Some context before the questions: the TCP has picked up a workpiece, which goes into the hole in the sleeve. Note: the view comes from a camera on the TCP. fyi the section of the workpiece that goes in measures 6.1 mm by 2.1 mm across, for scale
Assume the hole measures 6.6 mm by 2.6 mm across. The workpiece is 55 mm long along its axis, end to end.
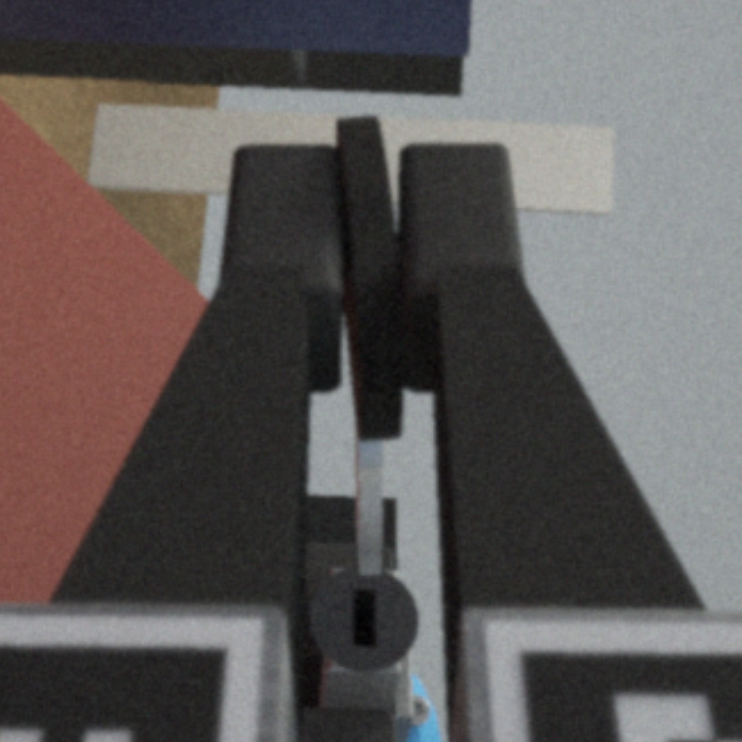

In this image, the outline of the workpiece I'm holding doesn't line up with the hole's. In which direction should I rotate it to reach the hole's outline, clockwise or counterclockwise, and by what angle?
Clockwise, 5°.
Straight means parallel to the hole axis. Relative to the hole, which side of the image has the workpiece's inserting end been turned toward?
Right
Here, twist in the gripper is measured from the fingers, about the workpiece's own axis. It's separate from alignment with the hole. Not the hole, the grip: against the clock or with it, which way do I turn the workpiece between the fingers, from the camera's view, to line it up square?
with
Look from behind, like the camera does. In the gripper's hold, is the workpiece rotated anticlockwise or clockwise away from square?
It's rotated anticlockwise by 5 degrees.
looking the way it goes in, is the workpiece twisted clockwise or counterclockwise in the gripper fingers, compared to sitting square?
counterclockwise
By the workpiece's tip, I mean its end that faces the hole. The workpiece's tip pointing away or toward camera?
toward
